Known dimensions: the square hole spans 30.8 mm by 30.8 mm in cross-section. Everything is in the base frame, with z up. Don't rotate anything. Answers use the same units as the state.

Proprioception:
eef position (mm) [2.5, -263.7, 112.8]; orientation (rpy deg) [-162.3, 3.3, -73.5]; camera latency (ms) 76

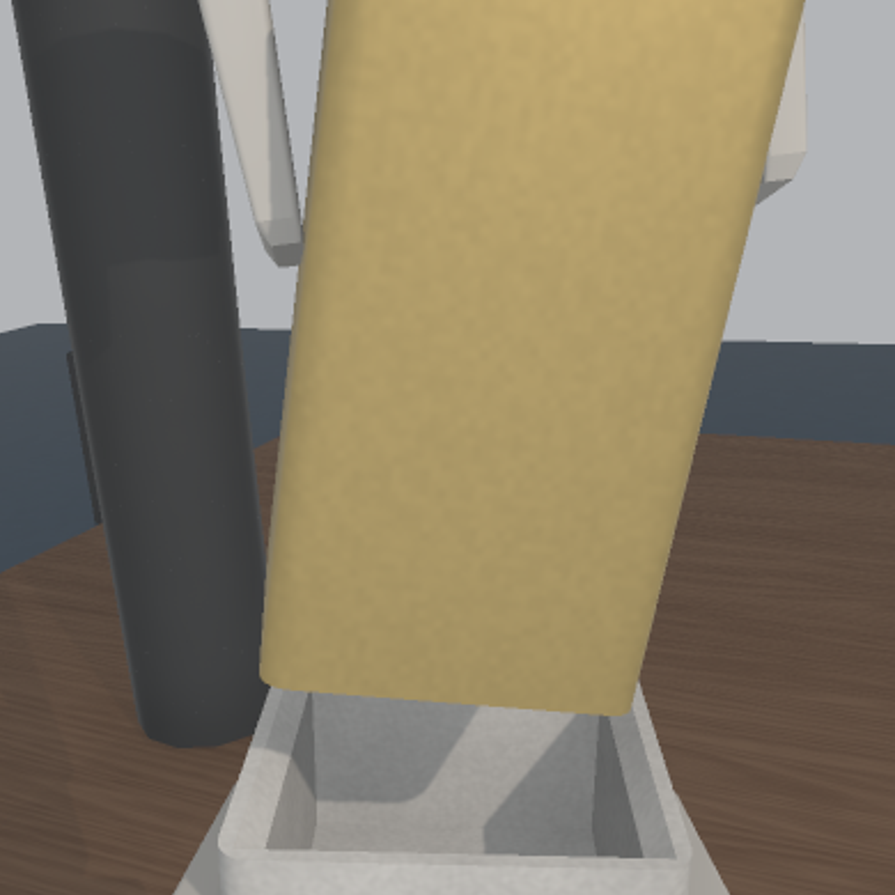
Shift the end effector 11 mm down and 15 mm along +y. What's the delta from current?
[0.0, 15.0, -11.0]
